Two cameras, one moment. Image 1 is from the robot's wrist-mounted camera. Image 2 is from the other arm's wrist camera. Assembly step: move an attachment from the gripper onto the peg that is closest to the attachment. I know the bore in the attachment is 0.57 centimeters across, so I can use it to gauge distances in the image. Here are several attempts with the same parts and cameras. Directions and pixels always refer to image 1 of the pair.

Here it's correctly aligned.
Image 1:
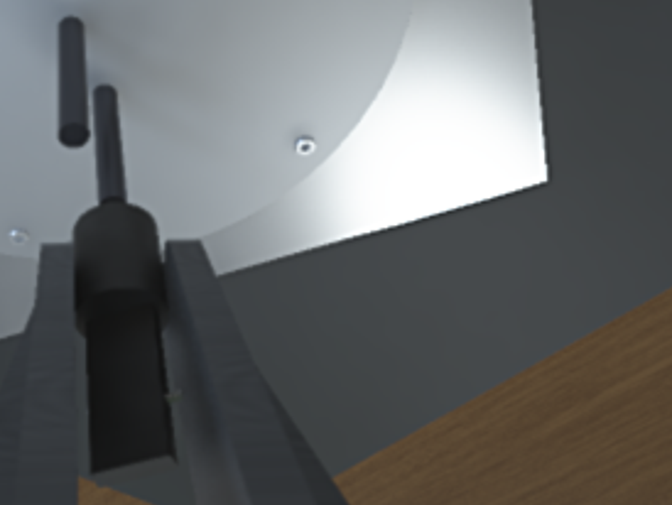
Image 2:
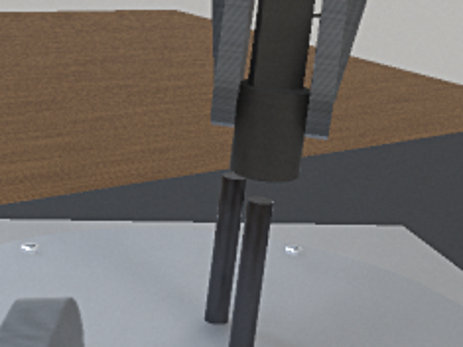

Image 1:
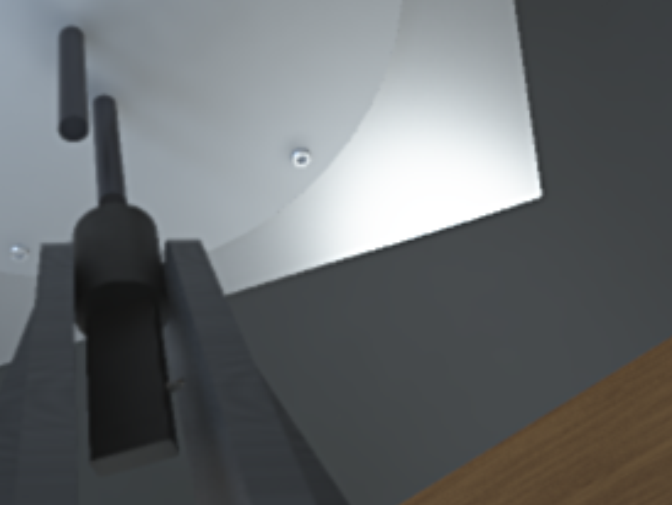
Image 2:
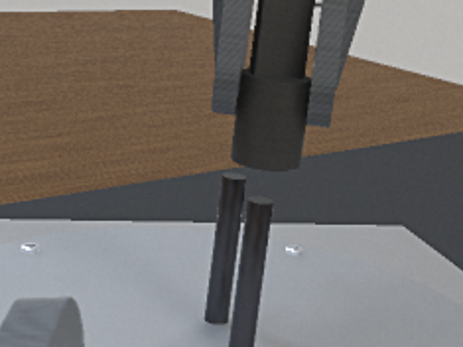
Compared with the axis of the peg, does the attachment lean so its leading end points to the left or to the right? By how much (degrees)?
0.1° right

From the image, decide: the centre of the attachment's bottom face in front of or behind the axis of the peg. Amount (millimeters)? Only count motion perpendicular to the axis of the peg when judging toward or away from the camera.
0.0 mm

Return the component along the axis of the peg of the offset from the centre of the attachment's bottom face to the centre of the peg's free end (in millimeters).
8.3

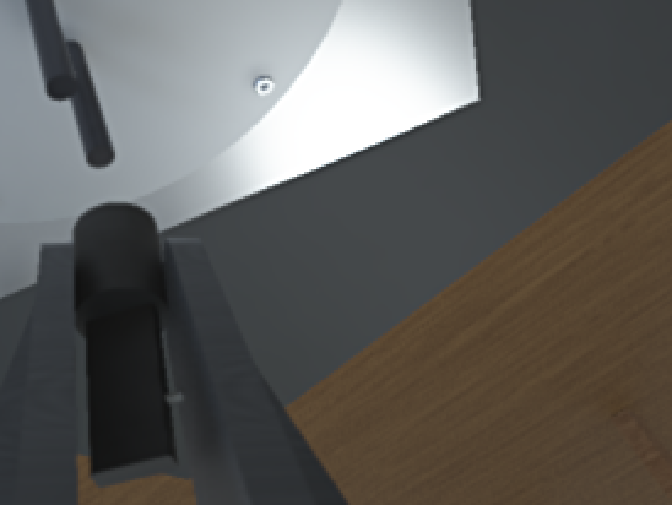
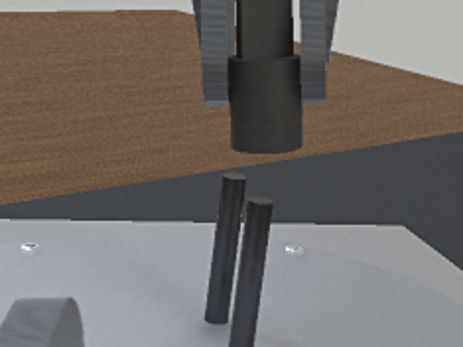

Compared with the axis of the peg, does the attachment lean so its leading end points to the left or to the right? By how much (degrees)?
8.1° right

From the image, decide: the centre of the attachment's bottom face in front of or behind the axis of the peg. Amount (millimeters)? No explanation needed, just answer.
5.6 mm behind

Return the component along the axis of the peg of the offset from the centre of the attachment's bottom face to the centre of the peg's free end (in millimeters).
12.9

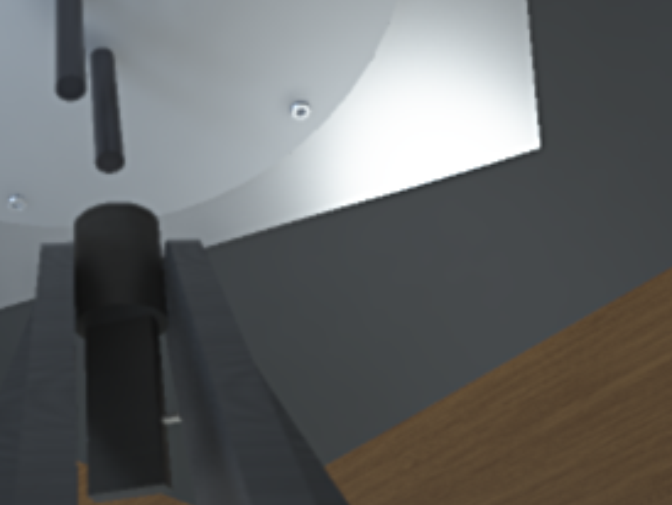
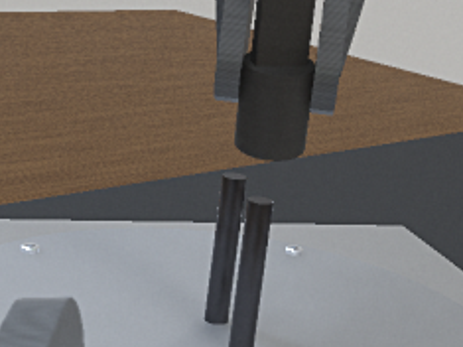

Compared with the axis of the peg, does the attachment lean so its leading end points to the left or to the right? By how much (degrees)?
1.4° right

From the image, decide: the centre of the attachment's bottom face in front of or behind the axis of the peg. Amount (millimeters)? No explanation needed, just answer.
3.3 mm behind

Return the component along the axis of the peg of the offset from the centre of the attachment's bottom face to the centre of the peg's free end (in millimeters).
12.5

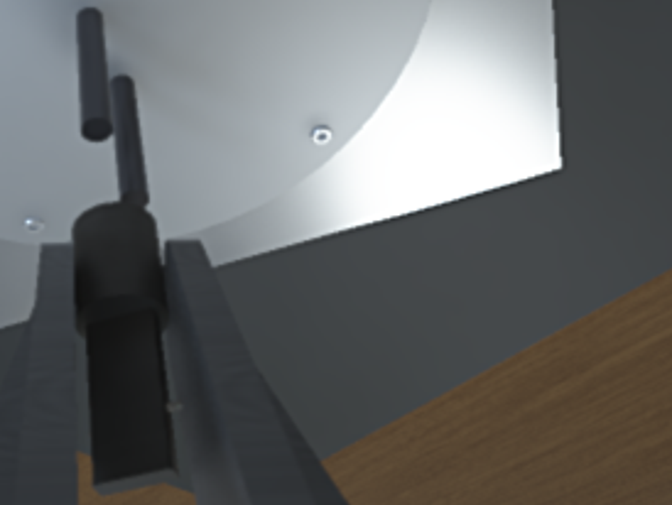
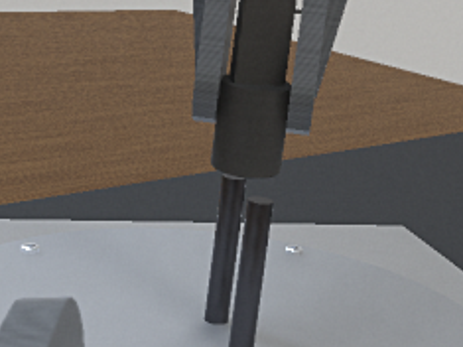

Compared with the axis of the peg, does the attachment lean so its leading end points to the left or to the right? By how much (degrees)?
0.2° left

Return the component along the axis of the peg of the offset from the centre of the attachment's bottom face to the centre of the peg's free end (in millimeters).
6.6
